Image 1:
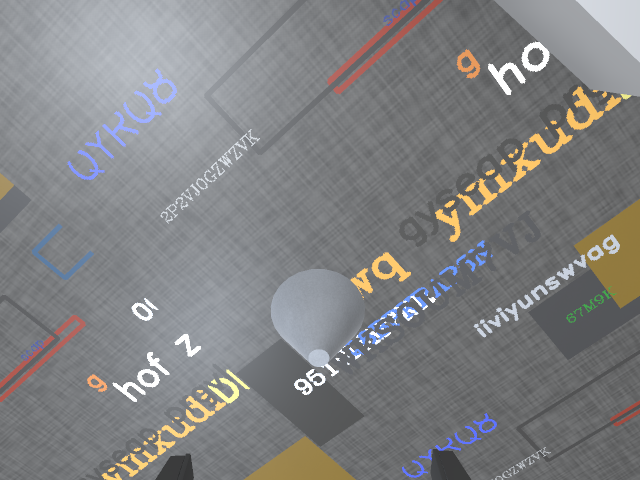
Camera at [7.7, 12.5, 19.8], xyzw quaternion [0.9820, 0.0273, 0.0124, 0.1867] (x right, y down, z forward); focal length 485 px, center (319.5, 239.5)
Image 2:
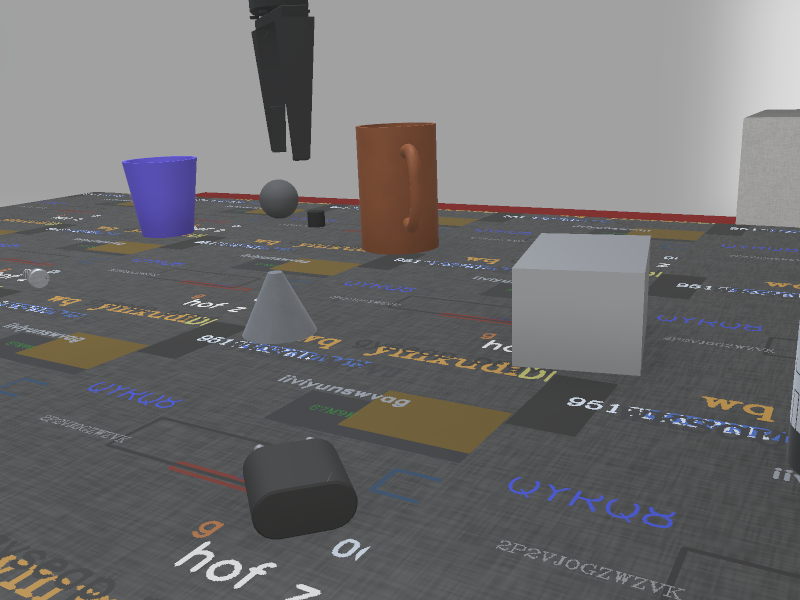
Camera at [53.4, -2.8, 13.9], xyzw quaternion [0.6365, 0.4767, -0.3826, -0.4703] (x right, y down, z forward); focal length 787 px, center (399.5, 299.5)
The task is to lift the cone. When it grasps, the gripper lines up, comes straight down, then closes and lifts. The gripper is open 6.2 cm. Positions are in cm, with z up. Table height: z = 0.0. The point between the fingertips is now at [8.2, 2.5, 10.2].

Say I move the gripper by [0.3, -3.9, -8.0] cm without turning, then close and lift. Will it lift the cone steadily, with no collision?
No.

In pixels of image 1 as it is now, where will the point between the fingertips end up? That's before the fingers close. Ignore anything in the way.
[314, 385]
